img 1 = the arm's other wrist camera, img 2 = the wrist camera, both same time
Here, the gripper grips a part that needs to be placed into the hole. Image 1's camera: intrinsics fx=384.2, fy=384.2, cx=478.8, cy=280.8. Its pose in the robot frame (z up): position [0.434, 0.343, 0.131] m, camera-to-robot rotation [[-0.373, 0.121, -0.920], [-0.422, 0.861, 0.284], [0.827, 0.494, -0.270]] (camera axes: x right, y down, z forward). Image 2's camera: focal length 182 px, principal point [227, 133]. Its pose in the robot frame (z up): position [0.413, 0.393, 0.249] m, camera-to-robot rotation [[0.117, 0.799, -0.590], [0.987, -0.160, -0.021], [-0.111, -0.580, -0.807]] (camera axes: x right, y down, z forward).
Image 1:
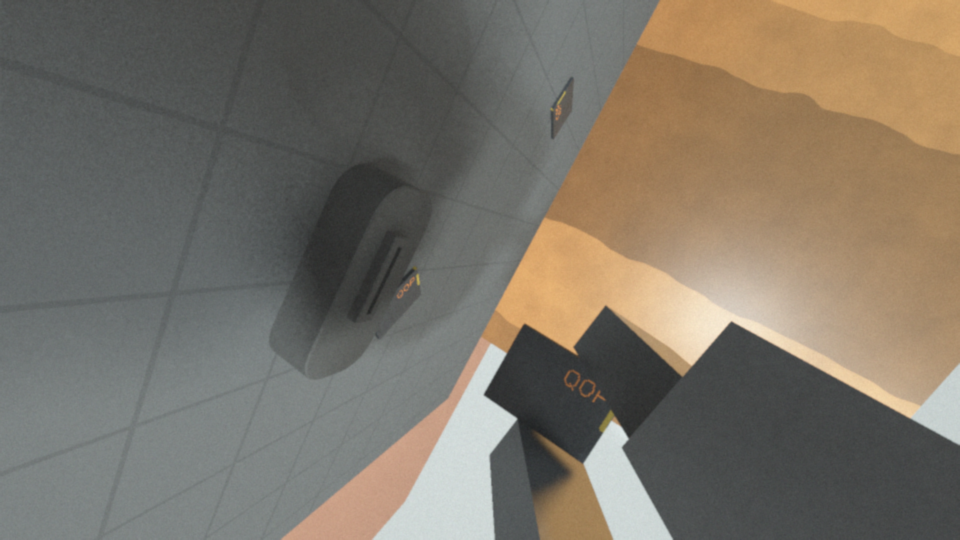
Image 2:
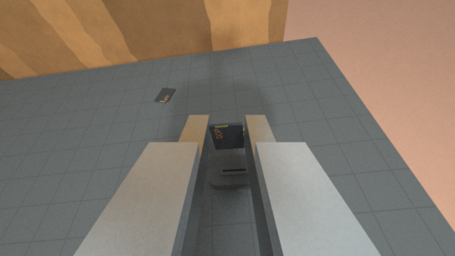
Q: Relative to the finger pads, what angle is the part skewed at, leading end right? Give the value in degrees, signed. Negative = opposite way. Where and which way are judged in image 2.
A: 6
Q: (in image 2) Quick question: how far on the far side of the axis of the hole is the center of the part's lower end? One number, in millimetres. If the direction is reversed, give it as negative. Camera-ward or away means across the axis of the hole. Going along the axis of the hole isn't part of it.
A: -0.1
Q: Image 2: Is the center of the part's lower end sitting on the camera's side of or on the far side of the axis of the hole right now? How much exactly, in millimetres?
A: 0.1 mm to the camera's side
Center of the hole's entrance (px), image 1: [383, 281]
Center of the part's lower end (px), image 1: [503, 359]
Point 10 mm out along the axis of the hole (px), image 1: [408, 297]
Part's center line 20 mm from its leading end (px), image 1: [566, 400]
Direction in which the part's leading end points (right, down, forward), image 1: [-0.83, -0.49, 0.27]
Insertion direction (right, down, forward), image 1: [-0.83, -0.49, 0.27]
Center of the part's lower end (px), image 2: [229, 148]
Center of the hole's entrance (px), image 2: [234, 170]
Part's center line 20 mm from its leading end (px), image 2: [227, 134]
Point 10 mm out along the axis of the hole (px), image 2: [233, 166]
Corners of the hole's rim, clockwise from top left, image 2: [222, 169], [245, 168], [246, 170], [222, 171]
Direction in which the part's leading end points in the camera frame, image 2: [0.11, 0.58, 0.81]
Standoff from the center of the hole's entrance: 44.8 mm
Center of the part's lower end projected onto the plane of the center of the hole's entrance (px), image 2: [234, 170]
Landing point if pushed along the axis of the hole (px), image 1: [383, 281]
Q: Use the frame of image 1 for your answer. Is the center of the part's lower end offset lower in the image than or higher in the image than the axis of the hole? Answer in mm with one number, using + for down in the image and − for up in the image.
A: 0.0
